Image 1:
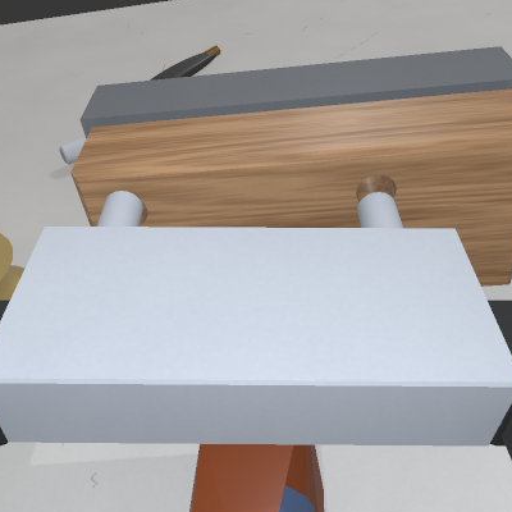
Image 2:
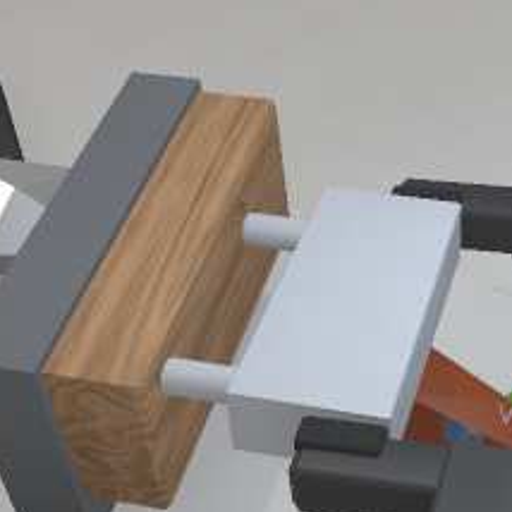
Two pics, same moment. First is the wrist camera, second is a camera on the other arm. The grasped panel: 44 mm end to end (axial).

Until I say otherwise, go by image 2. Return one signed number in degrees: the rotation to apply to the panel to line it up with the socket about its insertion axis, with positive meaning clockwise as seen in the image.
-5.9
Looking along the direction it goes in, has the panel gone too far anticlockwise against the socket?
No
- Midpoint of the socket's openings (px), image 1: (250, 201)
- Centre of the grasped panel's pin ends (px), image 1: (250, 204)
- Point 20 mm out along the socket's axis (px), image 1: (249, 276)
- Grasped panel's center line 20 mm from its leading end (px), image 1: (249, 280)
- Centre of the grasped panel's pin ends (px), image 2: (208, 296)
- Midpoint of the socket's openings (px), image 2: (204, 296)
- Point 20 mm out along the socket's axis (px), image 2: (301, 310)
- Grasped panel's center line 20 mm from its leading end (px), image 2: (306, 311)
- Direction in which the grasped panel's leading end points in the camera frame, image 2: [-0.97, -0.14, 0.21]
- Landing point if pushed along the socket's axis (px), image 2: (204, 296)
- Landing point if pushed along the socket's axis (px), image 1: (250, 201)
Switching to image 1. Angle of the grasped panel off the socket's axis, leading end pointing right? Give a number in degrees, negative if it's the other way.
0.0
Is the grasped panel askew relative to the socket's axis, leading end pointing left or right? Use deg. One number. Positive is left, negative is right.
0.0
